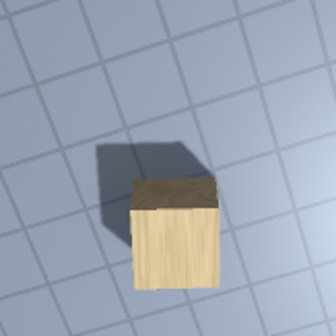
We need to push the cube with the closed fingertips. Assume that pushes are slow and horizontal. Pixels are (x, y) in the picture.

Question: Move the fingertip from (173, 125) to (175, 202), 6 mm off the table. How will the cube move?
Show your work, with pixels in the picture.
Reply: In the picture, it goes mostly down.
The center of mass is at (175, 232). Projected to the push's height, it's at (175, 222).
The push's line passes through the center of mass.
Pushing down, through the center of mass, slides it with almost no turn.
Answer: It slides along with almost no turn.
